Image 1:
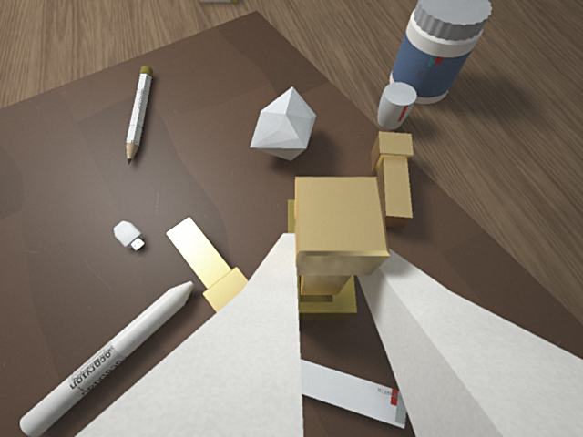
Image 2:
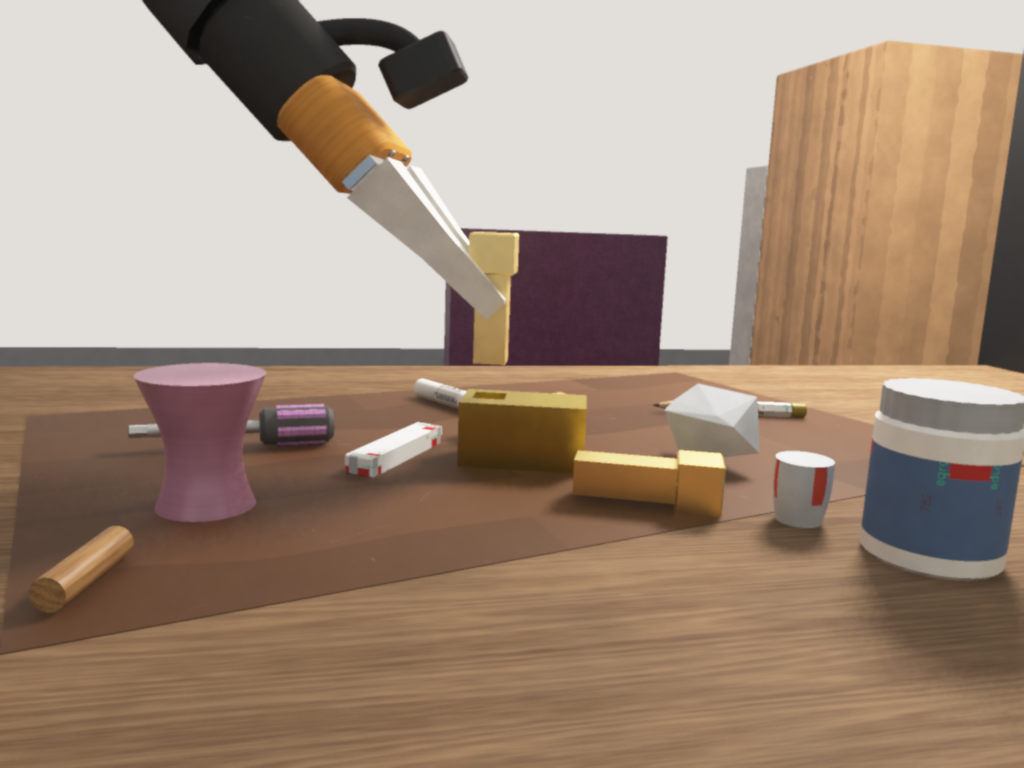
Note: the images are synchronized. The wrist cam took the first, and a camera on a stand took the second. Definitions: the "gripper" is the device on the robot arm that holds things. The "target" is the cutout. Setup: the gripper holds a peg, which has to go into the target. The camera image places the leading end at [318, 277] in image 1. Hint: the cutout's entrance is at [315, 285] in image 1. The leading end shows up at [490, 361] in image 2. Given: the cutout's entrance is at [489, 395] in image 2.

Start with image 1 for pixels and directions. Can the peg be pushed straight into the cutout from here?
Yes. It's lined up and straight, so push it straight in.
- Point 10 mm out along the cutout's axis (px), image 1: [317, 281]
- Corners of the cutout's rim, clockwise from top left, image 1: [299, 269], [331, 269], [333, 302], [299, 302]
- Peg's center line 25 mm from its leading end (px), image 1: [323, 262]
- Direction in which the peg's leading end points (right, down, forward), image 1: [0.00, 0.43, 0.90]
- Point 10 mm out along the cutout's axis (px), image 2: [490, 378]
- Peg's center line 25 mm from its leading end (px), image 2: [492, 318]
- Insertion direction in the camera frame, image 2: [-0.04, 0.98, 0.19]
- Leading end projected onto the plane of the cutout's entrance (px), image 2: [489, 395]
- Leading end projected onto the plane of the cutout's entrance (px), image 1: [315, 285]
